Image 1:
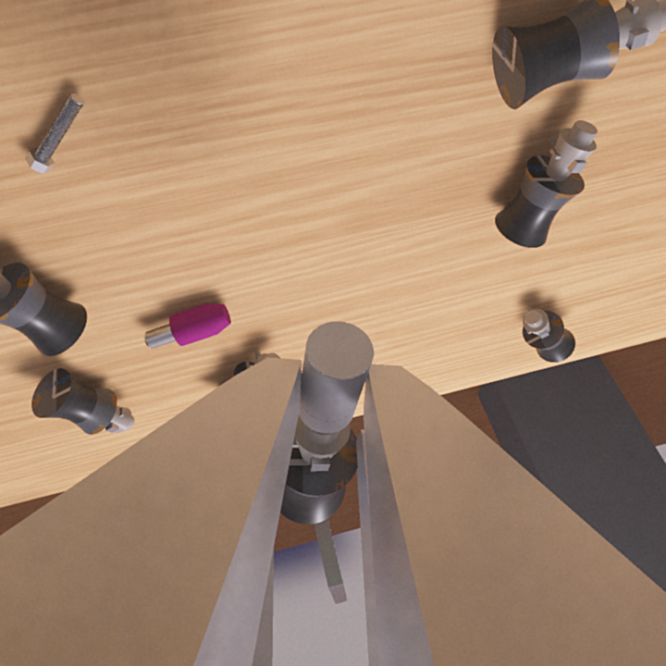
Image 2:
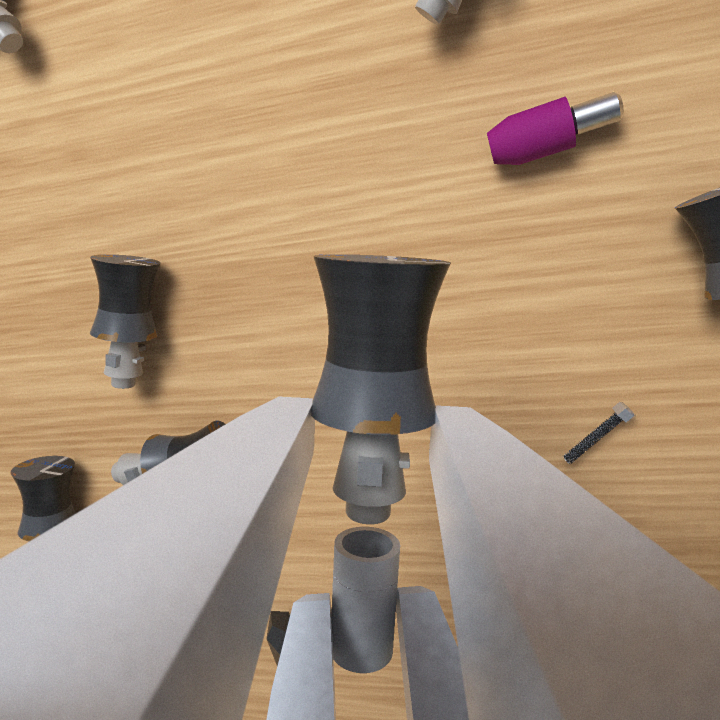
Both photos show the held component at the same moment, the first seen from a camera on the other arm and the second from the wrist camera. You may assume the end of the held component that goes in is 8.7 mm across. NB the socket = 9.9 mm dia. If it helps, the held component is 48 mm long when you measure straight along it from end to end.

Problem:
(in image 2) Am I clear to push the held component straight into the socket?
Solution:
Yes. It's lined up and straight, so guide it straight in.
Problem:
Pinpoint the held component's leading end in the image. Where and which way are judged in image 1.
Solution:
[323, 418]
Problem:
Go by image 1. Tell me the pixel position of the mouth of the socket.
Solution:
[326, 406]
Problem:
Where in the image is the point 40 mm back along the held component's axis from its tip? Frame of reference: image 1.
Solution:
[309, 476]
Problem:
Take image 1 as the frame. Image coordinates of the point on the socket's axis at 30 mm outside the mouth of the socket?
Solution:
[313, 455]
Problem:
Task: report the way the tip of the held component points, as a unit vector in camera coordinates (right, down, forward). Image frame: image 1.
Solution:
[0.12, -0.56, -0.82]
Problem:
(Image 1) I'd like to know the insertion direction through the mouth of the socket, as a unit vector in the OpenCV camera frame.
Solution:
[0.12, -0.56, -0.82]
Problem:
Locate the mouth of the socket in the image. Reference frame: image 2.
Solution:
[367, 543]
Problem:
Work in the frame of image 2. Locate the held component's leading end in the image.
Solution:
[367, 513]
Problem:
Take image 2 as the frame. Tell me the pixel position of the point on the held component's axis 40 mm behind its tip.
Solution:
[379, 305]
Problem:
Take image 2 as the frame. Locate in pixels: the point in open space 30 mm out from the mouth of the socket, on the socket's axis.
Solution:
[375, 394]
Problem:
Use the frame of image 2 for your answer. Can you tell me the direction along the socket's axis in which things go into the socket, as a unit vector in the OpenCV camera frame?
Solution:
[-0.05, 0.97, 0.23]
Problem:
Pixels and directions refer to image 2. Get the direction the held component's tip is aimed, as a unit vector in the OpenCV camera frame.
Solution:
[-0.05, 0.97, 0.23]
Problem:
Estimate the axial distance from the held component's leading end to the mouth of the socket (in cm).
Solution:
0.63 cm
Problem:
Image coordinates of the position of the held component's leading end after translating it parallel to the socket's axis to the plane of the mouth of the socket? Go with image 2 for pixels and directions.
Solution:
[366, 543]
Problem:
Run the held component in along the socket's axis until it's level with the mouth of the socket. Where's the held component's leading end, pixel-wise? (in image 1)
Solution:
[326, 406]
